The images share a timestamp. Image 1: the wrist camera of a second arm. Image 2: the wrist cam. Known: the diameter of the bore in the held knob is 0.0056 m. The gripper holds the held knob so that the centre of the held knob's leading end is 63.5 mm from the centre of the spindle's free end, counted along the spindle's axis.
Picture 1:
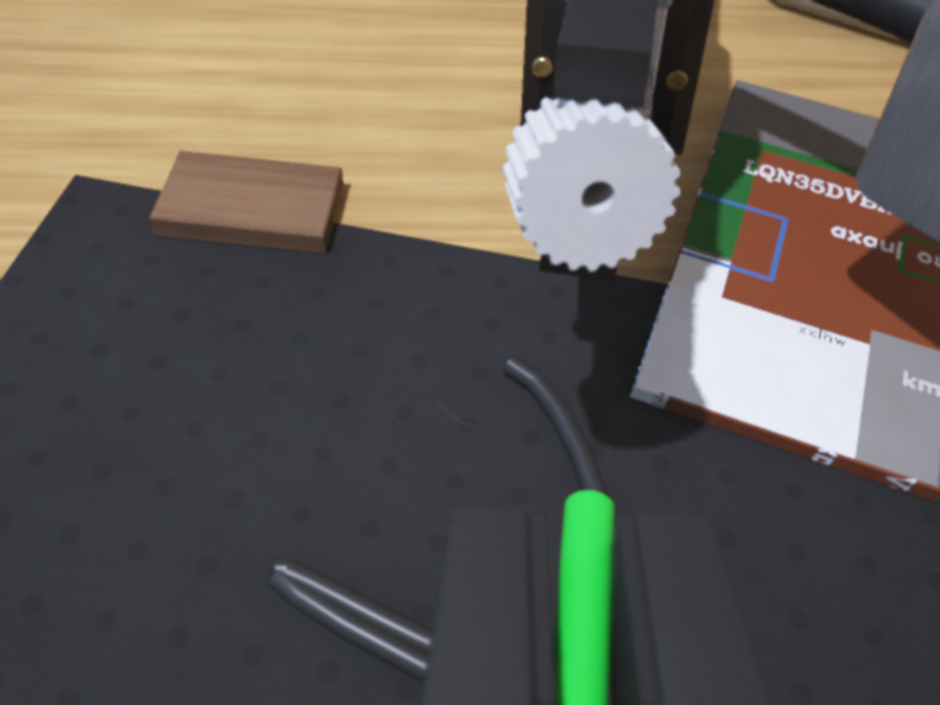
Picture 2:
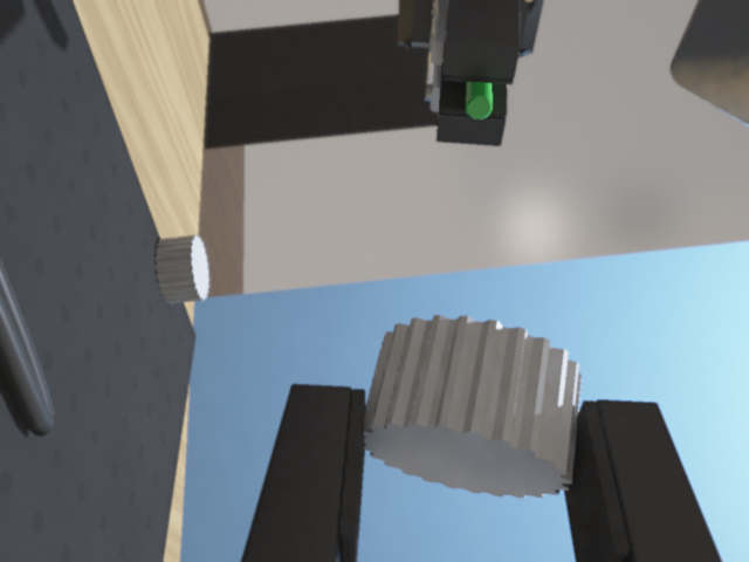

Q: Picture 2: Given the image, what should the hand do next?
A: Tilt the held knob's rear end 9° right and 14° toward the camera, pivoting on its leading end. Move the held knob 1.6 mm toward the camera. Then slide it straight on.
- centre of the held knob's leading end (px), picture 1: (598, 197)
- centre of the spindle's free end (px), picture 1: (589, 504)
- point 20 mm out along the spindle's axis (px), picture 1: (597, 379)
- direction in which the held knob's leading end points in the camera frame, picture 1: [0.10, 0.57, -0.82]
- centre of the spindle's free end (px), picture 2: (478, 108)
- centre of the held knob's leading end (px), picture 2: (478, 363)
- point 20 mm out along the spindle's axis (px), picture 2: (479, 167)
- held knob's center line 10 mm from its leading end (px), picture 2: (466, 432)
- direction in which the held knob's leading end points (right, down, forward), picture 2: [0.23, -0.85, 0.48]
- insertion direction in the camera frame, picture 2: [0.11, -0.71, 0.69]
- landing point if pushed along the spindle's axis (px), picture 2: (478, 115)
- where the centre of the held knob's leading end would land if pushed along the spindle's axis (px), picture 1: (575, 502)
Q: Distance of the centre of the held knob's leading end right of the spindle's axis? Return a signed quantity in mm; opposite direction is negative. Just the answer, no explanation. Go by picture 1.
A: -1.6
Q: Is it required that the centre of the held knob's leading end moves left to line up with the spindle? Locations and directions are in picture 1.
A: no
